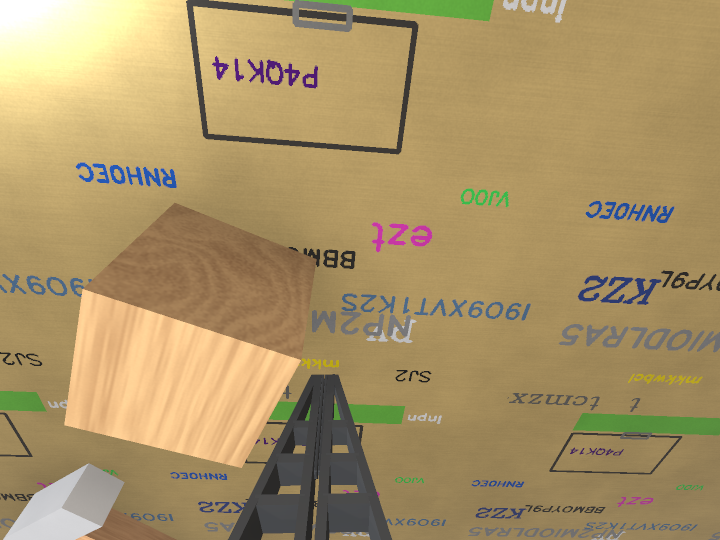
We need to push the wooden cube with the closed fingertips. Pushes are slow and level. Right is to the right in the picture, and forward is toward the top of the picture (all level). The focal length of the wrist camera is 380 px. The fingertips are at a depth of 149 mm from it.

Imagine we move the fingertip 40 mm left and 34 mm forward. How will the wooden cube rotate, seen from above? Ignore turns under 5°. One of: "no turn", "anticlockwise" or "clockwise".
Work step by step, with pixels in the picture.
The push goes from (325, 378) to (203, 311).
In the picture, it goes mostly left.
The center of mass is at (207, 331).
The push's line passes above the center of mass.
Pushing left, above the center of mass, turns it counterclockwise.
Answer: anticlockwise

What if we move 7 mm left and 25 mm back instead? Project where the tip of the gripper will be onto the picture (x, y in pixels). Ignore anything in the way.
(310, 419)

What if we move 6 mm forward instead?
(324, 367)

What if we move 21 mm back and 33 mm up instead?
(322, 493)

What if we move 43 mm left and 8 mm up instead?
(207, 396)
